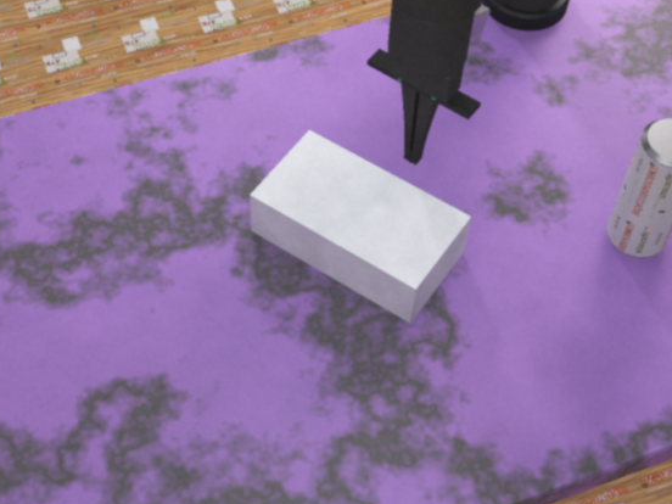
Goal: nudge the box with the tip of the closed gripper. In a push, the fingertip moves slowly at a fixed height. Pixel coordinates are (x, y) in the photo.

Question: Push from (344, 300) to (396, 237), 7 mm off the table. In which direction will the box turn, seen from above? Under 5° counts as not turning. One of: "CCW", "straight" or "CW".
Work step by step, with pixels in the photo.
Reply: In the photo, it goes mostly up.
The center of mass is at (358, 224). Projected to the push's height, it's at (357, 237).
The push's line passes right of the center of mass.
Pushing up, right of the center of mass, turns it counterclockwise.
Answer: CCW
